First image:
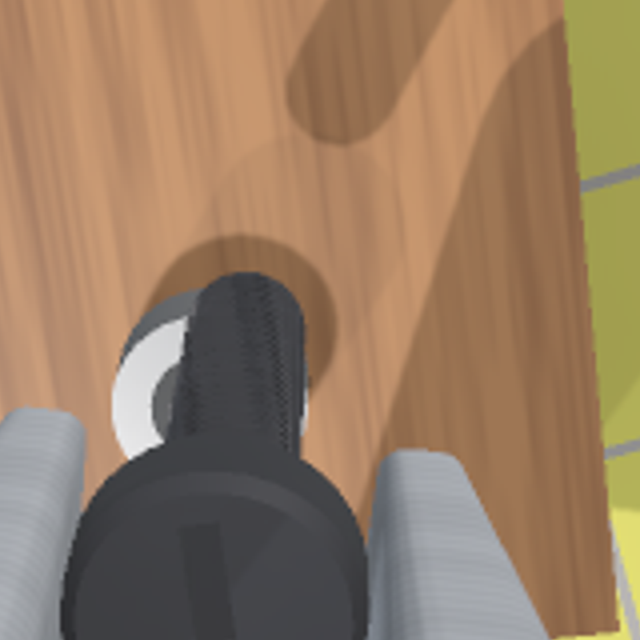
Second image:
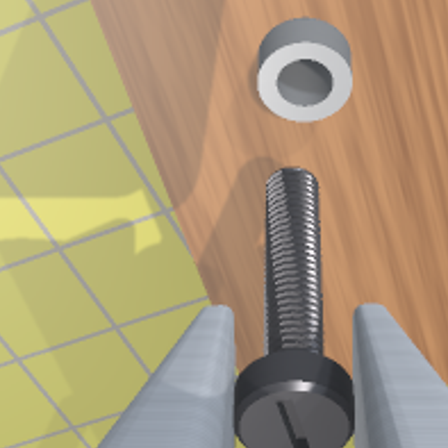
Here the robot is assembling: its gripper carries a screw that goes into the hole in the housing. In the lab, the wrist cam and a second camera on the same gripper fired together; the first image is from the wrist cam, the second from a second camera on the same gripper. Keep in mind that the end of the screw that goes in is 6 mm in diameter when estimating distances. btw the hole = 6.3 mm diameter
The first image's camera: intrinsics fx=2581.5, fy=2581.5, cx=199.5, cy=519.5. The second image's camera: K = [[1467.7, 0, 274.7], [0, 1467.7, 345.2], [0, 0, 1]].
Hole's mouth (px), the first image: [209, 409]
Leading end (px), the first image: [246, 326]
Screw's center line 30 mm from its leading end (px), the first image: [220, 563]
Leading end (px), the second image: [292, 186]
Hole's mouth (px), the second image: [304, 83]
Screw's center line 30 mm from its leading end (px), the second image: [294, 384]
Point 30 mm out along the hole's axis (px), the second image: [308, 263]
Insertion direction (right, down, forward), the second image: [0.00, -0.70, 0.71]
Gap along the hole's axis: 0.0087 m
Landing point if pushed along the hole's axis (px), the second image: [291, 138]
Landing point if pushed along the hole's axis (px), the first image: [251, 276]
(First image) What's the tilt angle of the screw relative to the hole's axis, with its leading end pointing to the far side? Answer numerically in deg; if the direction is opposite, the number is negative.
0
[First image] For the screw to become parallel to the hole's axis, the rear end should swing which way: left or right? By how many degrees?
0°
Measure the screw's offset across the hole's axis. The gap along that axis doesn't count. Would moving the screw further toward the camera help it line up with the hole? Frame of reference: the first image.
No
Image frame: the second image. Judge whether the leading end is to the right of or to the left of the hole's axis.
Left
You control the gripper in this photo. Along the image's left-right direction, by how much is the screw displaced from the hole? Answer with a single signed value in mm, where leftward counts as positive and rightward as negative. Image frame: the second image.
+1.5 mm
